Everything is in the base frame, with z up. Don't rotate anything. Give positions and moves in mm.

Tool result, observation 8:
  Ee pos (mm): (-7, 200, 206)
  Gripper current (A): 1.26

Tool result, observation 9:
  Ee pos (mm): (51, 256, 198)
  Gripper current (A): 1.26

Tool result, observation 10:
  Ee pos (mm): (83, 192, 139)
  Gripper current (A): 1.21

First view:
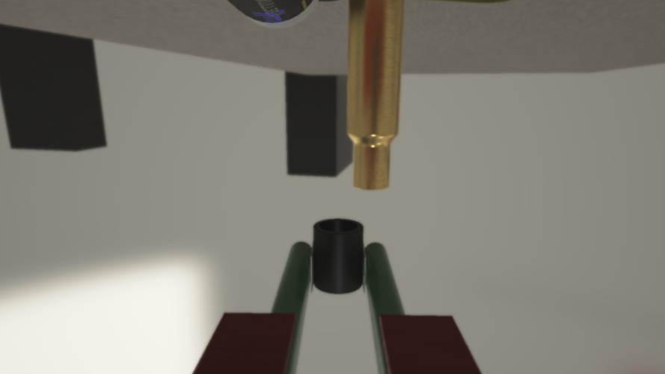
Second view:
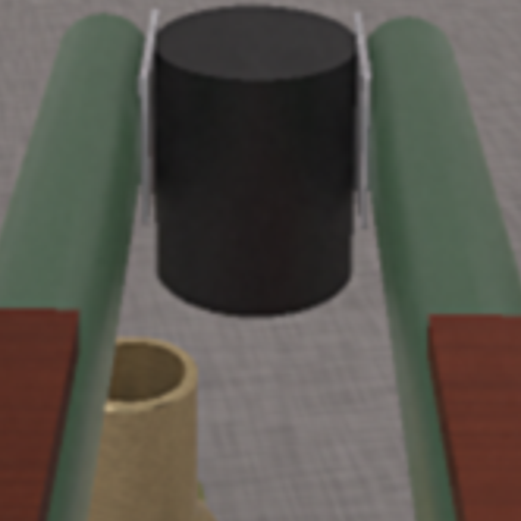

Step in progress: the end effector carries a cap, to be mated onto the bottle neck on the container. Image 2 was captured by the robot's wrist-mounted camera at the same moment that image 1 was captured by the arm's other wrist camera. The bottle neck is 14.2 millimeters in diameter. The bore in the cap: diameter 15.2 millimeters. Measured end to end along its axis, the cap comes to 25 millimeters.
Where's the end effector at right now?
(83, 192, 139)

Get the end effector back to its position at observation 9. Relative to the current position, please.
(-32, 64, 59)

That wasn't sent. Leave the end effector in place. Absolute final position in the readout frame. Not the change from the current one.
(83, 192, 139)

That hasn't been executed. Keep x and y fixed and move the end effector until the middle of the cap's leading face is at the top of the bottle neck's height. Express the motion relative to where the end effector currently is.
(0, 0, -15)
